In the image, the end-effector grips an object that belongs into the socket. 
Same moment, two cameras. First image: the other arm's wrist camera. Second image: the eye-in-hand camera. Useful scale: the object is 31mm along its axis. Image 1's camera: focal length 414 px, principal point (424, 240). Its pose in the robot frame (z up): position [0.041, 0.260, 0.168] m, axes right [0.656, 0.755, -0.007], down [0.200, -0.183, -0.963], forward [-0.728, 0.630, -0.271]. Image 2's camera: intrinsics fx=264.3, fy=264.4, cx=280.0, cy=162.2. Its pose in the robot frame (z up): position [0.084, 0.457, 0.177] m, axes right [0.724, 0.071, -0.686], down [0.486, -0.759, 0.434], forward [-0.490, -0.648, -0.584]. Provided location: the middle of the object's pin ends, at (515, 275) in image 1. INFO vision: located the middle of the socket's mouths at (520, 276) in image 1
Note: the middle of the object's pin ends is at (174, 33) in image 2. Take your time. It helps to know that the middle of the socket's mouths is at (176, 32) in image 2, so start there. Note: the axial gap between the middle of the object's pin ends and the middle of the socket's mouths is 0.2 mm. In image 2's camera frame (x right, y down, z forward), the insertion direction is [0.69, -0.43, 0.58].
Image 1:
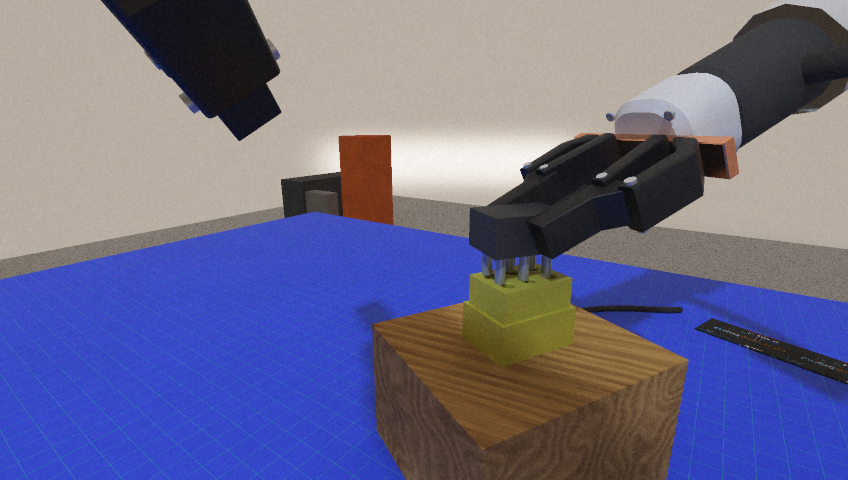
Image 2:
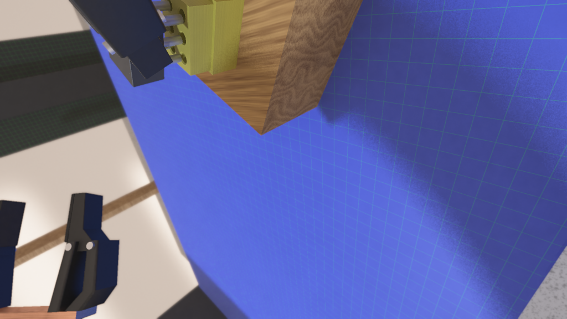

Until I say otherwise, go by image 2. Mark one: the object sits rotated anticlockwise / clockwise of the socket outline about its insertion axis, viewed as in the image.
clockwise

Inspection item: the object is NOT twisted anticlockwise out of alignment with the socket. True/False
True

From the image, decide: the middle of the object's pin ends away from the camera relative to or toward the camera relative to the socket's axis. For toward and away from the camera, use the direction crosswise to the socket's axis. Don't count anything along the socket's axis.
Away

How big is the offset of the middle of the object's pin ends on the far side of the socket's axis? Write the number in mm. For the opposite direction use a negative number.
2.2
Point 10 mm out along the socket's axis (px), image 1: (521, 255)
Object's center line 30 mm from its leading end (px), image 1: (519, 211)
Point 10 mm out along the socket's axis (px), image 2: (159, 35)
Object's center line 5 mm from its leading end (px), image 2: (165, 34)
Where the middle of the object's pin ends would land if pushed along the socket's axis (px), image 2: (174, 32)
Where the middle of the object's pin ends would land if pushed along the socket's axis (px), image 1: (515, 275)
